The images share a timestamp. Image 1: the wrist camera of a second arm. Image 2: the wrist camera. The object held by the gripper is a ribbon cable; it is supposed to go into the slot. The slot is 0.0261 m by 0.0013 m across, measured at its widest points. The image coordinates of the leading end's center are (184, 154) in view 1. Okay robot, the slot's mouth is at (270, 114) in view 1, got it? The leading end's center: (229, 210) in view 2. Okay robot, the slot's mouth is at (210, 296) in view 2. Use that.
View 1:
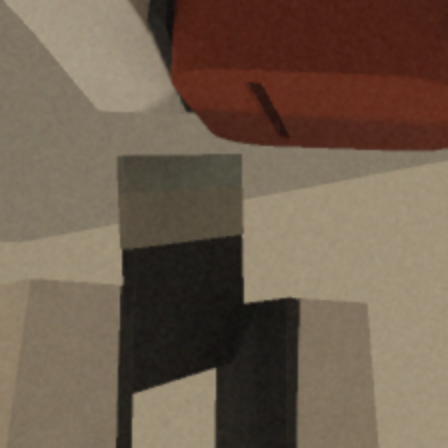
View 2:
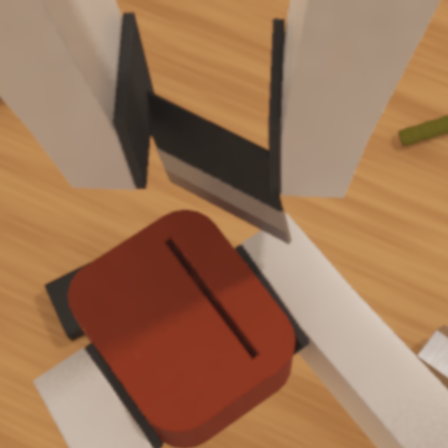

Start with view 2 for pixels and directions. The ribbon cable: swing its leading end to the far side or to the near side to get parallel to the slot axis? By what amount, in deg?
9 deg to the far side
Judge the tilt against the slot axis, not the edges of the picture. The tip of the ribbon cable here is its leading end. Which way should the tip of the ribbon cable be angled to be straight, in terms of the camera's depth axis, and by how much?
Away from the camera, 9°
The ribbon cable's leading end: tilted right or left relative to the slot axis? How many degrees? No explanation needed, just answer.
8 deg right
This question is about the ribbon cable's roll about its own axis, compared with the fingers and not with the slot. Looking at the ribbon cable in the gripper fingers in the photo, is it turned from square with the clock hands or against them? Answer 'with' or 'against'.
with
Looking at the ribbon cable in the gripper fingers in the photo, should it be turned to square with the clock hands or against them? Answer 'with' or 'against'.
against
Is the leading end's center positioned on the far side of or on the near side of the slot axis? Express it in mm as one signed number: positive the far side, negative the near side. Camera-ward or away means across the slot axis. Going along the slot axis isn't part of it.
14
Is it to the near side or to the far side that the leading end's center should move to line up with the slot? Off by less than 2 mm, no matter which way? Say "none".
near side
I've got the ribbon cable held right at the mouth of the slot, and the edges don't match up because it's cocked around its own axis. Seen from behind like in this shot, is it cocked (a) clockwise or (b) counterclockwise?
b
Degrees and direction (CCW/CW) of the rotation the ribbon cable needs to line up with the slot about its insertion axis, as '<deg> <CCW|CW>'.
20 CW
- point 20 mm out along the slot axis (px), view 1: (261, 297)
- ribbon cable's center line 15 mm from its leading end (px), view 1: (188, 283)
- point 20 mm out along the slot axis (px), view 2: (204, 253)
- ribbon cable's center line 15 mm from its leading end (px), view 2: (212, 159)
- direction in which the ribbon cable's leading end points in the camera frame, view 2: [0.11, 0.41, 0.91]
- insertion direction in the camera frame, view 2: [-0.05, 0.28, 0.96]
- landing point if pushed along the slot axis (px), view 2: (229, 217)
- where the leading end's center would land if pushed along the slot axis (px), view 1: (185, 131)
